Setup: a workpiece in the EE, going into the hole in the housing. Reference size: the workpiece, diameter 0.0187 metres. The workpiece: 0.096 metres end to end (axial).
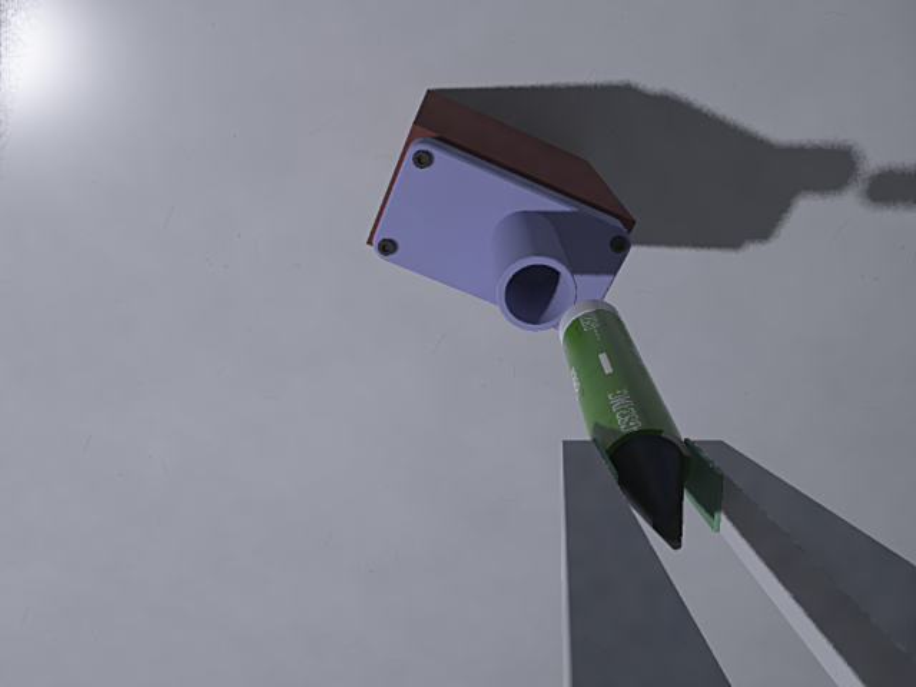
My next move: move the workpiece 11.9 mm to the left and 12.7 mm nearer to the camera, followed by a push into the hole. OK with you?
Yes. It's already straight, so go ahead.
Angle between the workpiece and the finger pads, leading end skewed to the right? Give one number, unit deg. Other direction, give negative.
0
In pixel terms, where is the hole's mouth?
(536, 294)
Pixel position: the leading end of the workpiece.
(590, 327)
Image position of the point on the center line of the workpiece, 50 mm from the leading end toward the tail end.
(624, 413)
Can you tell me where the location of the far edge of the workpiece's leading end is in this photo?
(597, 351)
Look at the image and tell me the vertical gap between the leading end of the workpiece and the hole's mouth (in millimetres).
6.1 mm
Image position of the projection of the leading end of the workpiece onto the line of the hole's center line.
(538, 302)
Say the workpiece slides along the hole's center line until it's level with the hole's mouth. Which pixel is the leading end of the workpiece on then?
(586, 319)
